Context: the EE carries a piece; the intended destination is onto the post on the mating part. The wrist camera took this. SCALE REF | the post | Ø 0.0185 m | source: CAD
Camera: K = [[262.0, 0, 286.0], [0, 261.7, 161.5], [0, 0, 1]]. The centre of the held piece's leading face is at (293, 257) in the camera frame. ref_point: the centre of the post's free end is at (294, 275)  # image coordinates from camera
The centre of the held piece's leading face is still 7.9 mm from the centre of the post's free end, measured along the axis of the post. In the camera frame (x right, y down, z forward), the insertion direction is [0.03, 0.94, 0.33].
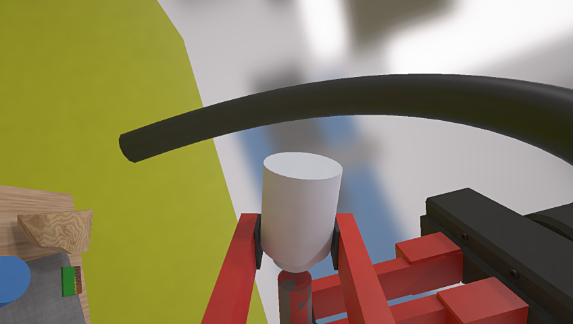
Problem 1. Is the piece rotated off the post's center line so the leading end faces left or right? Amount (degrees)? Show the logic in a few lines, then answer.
Leading end at (293, 257)
50 mm back along its center line: (302, 172)
If it were straight, that would be at (291, 171)
The difference has a component of 10.5 px right
At about 2.07 px/mm, that's 10.5 / 2.07 = 5.1 mm
Its rear end leans asin(5.1 / 50) = 6° that way, so its leading end points left
Answer: 6° left
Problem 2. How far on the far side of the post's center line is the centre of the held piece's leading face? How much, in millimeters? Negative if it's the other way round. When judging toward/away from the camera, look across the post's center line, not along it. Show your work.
Leading end at (293, 257), post at (294, 275)
Gap along the axis ≈ 7.9 mm
Pushed straight on, it lands at (294, 268)
Its miss has a component of 6.3 px away from the camera
Scale that way ≈ 1.32 px/mm
Offset = 6.3 / 1.32 = 4.8 mm
Answer: +4.8
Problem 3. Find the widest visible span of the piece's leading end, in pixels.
43
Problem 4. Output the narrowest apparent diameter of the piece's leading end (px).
29
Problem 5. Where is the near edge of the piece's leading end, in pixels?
(294, 273)
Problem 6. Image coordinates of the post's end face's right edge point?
(307, 274)
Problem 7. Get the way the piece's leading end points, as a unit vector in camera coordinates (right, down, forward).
[-0.07, 0.94, 0.33]
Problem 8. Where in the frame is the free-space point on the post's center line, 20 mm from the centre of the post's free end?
(293, 244)
